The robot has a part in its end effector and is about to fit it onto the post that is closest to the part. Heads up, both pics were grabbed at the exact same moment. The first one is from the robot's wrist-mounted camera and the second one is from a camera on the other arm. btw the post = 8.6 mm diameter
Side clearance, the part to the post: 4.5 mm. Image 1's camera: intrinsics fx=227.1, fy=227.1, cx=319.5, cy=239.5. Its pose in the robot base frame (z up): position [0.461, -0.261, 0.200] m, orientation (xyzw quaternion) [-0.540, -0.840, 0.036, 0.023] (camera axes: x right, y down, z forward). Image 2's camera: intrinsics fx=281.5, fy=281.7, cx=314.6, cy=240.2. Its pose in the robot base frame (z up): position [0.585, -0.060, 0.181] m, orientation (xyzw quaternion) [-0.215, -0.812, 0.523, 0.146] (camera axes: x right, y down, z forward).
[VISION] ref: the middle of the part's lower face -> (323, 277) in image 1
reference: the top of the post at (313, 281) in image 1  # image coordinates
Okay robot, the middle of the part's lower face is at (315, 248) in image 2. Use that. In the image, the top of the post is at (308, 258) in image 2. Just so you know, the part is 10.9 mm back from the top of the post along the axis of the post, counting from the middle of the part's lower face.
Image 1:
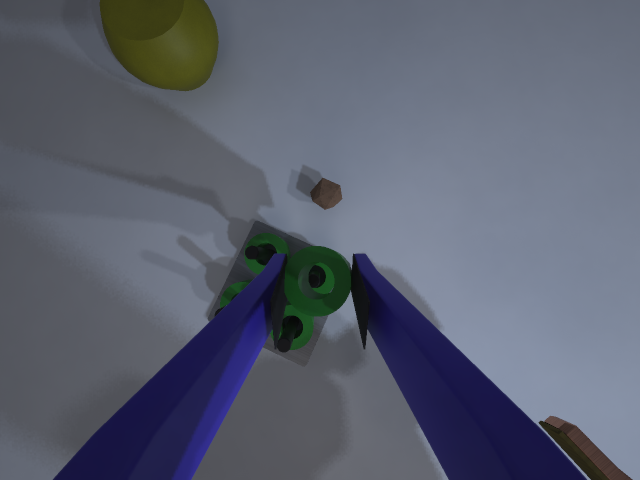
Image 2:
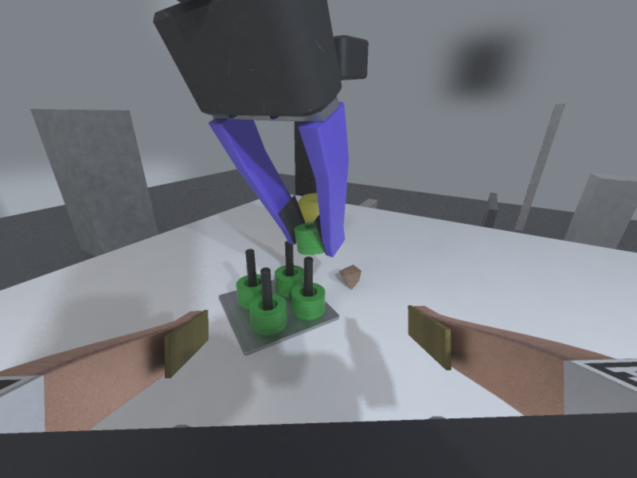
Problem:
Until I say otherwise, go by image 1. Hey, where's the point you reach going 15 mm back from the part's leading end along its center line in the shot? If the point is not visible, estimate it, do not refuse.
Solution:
(318, 279)
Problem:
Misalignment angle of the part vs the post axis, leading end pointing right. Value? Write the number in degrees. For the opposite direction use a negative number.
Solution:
11
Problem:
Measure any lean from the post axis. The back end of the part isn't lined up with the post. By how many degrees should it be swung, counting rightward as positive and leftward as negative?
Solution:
+11°
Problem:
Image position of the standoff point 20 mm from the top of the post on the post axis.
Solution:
(311, 284)
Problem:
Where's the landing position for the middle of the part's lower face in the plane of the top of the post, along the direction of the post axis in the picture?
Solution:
(323, 276)
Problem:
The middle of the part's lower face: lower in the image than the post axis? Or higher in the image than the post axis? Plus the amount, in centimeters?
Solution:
0.28 cm higher
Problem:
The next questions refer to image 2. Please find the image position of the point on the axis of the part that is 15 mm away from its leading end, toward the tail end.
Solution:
(313, 232)
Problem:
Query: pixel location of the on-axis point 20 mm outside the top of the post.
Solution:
(308, 238)
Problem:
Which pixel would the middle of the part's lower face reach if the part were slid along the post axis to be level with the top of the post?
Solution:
(315, 259)
